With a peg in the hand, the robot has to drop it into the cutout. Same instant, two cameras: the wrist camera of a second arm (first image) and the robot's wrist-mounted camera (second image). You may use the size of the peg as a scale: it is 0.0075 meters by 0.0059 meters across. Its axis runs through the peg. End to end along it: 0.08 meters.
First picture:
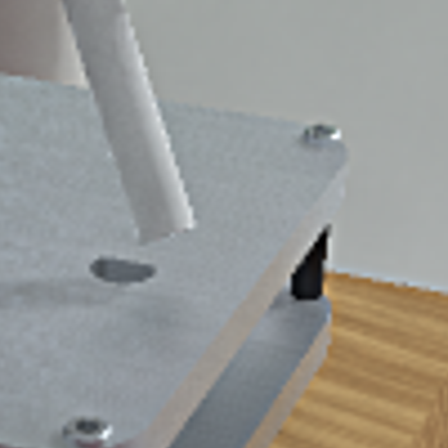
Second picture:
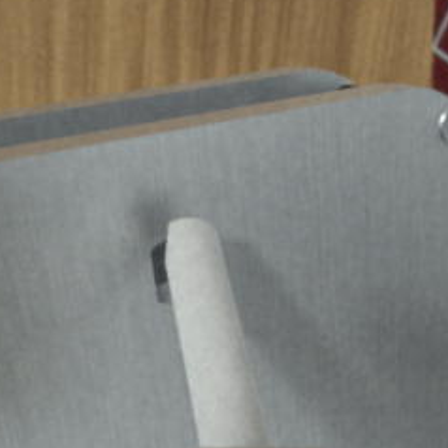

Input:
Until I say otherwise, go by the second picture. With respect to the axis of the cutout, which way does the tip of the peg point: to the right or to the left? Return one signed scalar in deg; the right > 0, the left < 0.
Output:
11
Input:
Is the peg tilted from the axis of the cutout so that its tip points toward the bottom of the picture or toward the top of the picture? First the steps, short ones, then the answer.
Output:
Tip at (185, 240)
20 mm back along its center line: (216, 383)
If it were straight, that would be at (265, 298)
The difference has a component of 88.6 px toward the bottom of the picture
At about 9.35 px/mm, that's 88.6 / 9.35 = 9.5 mm
Its tail end leans asin(9.5 / 20) = 28° that way, so its tip points toward the top of the picture
So: up
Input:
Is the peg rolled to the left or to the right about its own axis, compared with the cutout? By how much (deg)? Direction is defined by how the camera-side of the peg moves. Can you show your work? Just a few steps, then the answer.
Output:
Across its tip, its midline runs from (159, 241) to (210, 239)
Matched to the cutout, that would run from (159, 243) to (210, 238)
So it's rolled about 5° to the right
So: right, 5°
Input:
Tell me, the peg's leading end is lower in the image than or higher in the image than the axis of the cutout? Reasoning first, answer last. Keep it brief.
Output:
Tip at (185, 240), cutout at (174, 271)
Gap along the axis ≈ 6.1 mm
Pushed straight in, it lands at (166, 227)
Its miss has a component of 45.7 px toward the top of the picture
Scale that way ≈ 7.76 px/mm
Offset = 45.7 / 7.76 = 5.9 mm
So: higher
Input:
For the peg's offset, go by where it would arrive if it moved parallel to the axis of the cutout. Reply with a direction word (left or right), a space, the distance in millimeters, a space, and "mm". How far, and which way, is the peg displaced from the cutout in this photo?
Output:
left 0.7 mm
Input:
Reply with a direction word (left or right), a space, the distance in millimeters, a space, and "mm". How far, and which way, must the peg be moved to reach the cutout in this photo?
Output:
right 0.7 mm
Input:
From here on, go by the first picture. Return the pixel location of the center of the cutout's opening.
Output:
(122, 269)
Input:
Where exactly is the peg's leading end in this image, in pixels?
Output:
(167, 235)
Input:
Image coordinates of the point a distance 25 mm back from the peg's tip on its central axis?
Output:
(109, 53)
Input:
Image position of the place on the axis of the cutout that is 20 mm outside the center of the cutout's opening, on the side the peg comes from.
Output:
(129, 130)
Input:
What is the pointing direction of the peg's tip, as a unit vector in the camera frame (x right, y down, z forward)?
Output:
[0.31, 0.95, 0.02]
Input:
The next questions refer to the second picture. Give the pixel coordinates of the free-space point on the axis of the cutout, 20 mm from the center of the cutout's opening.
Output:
(243, 330)
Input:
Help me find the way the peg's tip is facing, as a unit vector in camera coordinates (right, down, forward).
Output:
[-0.21, -0.78, 0.58]
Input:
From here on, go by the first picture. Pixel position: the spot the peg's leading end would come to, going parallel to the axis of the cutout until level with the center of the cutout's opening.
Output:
(165, 277)
